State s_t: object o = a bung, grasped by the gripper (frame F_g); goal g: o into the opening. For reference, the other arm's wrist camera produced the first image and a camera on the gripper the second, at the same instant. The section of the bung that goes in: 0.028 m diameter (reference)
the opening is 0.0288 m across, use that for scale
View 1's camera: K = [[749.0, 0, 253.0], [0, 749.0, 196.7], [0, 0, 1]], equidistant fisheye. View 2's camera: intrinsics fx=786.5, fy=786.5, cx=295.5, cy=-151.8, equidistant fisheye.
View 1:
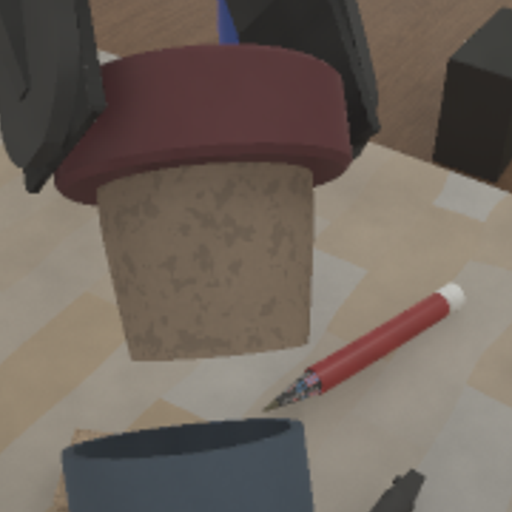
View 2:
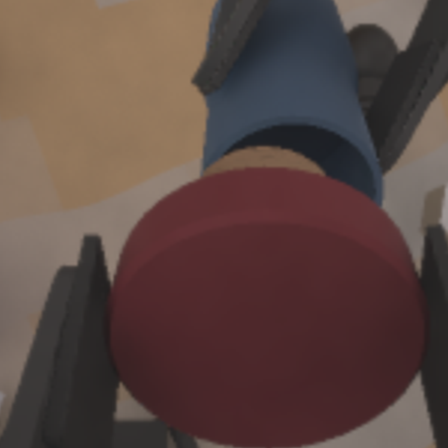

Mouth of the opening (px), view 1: (181, 437)
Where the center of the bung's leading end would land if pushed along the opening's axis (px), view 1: (230, 432)
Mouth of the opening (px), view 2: (291, 197)
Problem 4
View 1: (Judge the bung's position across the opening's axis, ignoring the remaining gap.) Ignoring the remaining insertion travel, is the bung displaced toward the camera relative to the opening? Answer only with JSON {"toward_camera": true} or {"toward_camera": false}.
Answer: {"toward_camera": true}
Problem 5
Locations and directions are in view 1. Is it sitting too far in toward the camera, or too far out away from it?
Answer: Too far in toward the camera
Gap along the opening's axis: 11 mm
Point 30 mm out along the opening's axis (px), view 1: (154, 211)
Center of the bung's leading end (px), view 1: (219, 351)
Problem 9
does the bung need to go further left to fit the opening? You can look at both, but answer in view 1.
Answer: yes
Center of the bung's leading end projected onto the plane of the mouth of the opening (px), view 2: (262, 178)
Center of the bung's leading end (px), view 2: (263, 211)
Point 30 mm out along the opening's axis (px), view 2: (303, 305)
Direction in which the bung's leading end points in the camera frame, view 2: [-0.05, -0.06, 1.00]
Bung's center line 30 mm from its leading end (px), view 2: (266, 327)
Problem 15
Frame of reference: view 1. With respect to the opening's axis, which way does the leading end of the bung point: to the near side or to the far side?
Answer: Far side
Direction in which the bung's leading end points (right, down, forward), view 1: [0.10, 0.98, -0.15]
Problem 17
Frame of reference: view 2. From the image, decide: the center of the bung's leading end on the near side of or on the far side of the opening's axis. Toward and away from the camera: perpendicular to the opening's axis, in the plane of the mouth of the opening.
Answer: Near side
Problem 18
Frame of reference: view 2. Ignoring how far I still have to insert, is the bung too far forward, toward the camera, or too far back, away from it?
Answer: It's too far forward.
